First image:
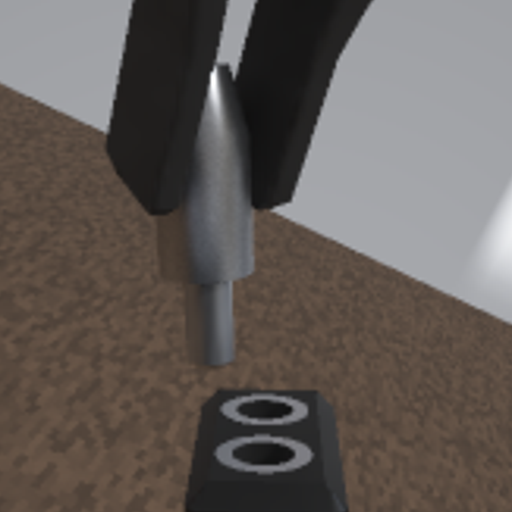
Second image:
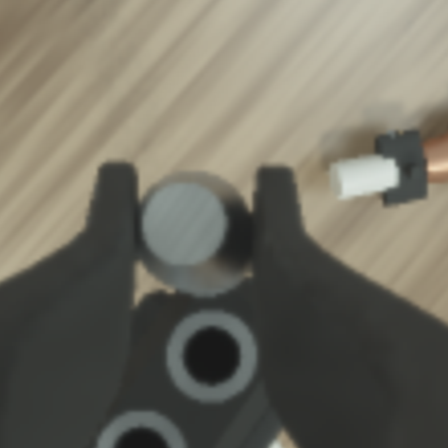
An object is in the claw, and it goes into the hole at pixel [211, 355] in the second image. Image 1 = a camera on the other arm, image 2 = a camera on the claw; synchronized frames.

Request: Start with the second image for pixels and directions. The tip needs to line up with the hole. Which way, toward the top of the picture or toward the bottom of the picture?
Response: down
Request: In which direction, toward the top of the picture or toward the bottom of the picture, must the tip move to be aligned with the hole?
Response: down
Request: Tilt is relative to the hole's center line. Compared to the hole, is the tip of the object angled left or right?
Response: Right.
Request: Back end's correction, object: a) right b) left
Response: a
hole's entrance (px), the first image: (264,409)
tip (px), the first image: (211,364)
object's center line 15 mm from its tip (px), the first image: (204,235)
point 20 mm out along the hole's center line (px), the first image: (268,224)
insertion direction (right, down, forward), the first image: [-0.01, 0.91, 0.41]
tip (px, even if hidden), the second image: (213,247)
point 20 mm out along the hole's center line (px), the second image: (206,359)
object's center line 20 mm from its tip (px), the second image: (197,234)
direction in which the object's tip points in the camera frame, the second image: [0.04, 0.15, 0.99]
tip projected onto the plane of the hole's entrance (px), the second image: (214,248)
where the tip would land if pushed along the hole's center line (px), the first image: (211,381)
